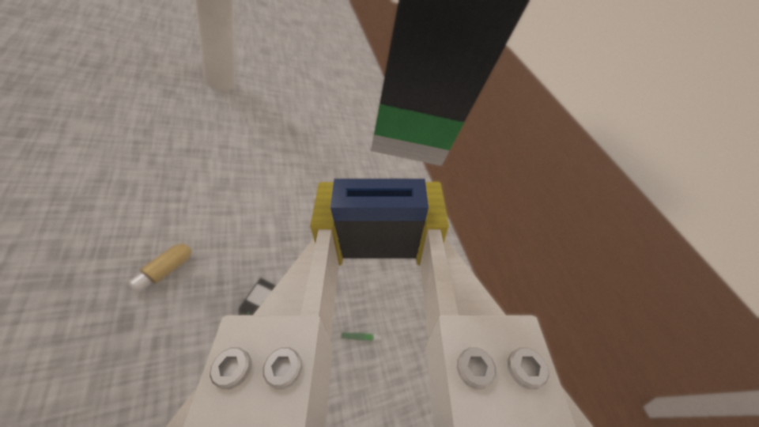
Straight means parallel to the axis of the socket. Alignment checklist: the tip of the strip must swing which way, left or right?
right
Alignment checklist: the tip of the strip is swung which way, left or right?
left
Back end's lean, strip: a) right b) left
a
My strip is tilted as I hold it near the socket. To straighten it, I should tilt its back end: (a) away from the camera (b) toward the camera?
a
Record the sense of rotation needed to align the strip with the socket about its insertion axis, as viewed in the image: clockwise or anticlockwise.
anticlockwise
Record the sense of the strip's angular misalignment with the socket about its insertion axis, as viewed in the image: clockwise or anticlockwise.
clockwise
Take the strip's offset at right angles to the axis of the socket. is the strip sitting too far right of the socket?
yes
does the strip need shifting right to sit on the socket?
no
